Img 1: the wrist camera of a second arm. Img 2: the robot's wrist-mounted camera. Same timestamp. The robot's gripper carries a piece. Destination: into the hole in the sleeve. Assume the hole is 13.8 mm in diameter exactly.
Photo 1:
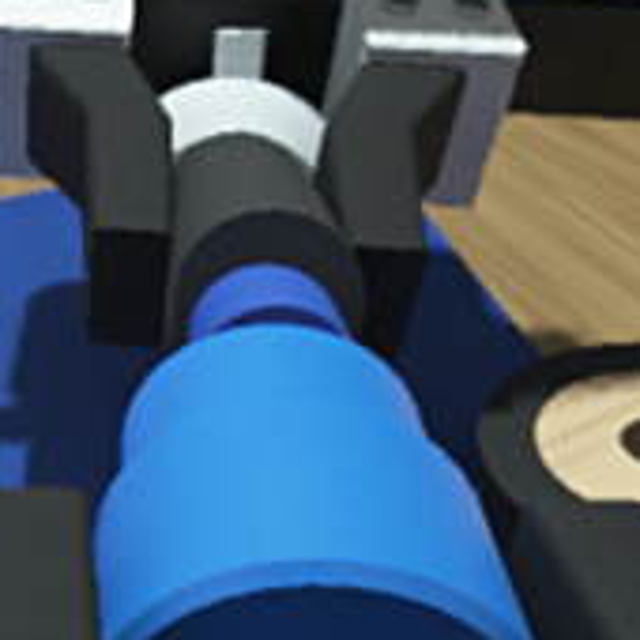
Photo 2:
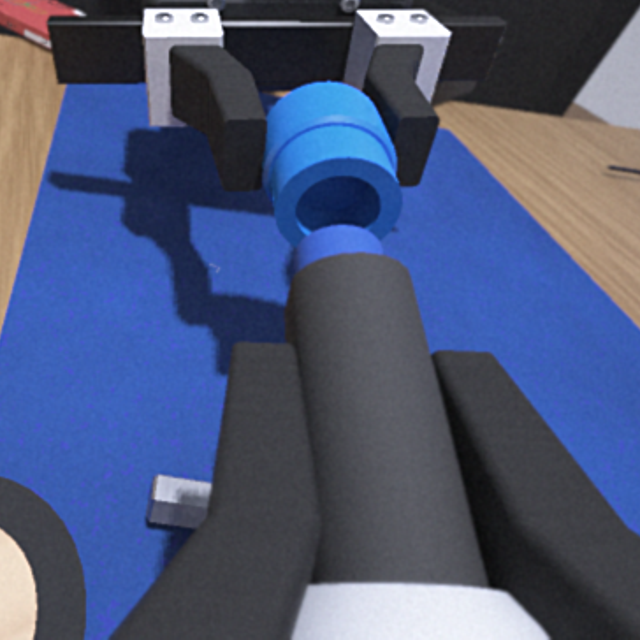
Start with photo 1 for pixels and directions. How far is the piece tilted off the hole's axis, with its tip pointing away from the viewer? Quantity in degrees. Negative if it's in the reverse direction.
-10

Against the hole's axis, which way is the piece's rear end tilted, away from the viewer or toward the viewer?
away

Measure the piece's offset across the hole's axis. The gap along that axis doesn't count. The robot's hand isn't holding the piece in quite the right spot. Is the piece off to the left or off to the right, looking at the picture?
It's off to the right.

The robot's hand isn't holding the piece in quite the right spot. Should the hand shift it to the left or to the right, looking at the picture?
It should shift it to the left.

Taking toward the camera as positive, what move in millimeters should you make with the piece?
0.7 mm

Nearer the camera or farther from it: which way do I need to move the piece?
Nearer the camera.

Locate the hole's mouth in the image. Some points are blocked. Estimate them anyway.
(269,449)

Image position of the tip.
(276,377)

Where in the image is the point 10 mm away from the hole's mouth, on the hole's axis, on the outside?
(256,369)

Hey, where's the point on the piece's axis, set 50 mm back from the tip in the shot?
(227,208)

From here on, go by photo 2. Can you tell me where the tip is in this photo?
(337,251)

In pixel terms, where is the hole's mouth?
(337,210)

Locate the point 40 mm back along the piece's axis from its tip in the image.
(383,578)

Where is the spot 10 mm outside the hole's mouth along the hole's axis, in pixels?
(348,252)

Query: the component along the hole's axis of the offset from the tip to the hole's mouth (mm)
9.5 mm

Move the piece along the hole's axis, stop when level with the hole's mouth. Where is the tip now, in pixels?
(328,211)

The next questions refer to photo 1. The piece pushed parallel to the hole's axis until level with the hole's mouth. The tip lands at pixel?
(290,454)

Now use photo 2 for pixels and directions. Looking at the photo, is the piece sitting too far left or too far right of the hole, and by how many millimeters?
Too far left, 1.5 mm

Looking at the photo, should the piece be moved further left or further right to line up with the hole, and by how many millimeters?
Further right, 1.5 mm
